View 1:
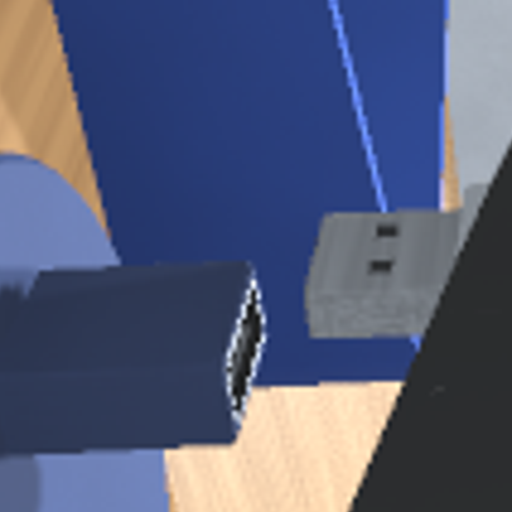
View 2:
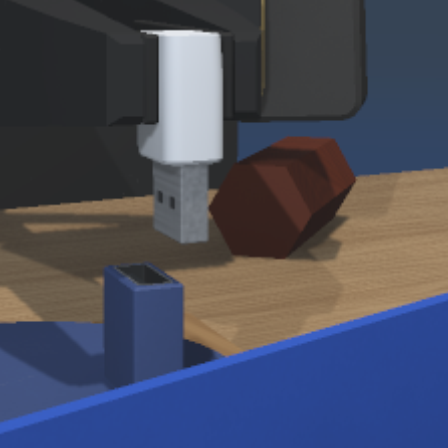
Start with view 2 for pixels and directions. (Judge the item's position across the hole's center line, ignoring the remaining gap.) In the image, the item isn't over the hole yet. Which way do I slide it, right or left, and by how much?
Left, 5.8 mm
